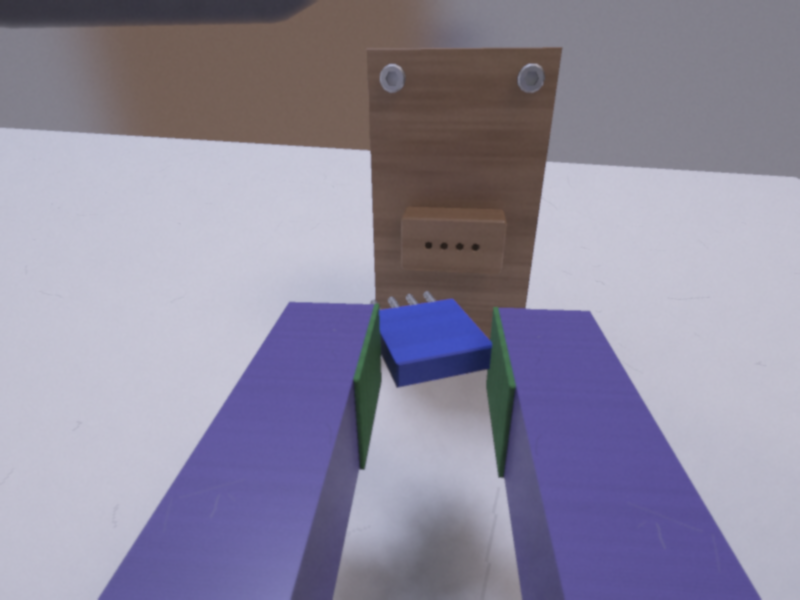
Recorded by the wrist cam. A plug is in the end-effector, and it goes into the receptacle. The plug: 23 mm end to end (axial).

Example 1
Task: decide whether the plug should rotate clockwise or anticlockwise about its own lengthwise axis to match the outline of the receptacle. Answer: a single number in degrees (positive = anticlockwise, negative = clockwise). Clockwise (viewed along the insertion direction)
0
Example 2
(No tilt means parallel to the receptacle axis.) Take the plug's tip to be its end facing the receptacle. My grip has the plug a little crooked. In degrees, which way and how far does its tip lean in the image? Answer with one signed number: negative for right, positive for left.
24°
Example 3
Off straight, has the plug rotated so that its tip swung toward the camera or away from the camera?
Away from the camera
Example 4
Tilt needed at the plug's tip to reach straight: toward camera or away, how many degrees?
Toward, 3°
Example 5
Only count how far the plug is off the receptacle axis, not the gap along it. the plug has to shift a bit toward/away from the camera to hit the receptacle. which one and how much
toward, 4 mm
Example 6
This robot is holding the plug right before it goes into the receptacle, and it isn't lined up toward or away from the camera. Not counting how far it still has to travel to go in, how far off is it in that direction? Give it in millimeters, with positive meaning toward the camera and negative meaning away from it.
-4 mm
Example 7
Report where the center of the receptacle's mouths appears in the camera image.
[451, 246]
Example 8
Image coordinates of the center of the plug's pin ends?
[400, 298]
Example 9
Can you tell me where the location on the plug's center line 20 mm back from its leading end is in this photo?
[439, 357]
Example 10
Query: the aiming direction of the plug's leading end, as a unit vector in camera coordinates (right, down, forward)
[-0.29, -0.44, 0.85]
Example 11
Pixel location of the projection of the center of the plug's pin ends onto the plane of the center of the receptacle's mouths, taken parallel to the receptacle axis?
[412, 255]
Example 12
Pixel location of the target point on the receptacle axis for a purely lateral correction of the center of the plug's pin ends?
[448, 288]
